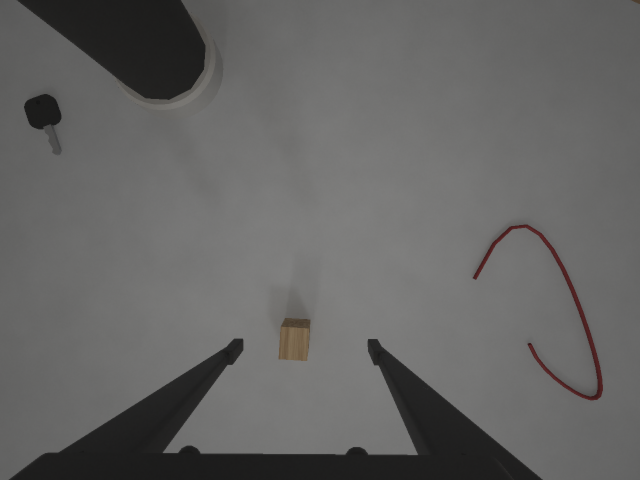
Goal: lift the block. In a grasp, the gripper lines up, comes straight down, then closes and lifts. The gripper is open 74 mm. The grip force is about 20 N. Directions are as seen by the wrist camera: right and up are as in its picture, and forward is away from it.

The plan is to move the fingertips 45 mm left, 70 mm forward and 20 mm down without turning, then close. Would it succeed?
No.
